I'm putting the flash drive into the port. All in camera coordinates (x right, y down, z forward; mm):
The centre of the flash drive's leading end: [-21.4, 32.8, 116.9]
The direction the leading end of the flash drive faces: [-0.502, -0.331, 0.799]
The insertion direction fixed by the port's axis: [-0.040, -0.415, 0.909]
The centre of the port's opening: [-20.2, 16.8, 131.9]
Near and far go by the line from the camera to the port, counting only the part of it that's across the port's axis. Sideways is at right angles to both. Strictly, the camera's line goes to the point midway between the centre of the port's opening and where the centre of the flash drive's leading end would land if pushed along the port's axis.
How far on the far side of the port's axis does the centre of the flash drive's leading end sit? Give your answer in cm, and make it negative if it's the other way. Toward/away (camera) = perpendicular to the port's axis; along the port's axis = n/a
0.86
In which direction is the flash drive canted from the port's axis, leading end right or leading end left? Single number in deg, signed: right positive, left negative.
-27
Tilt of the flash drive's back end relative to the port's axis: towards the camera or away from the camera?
towards
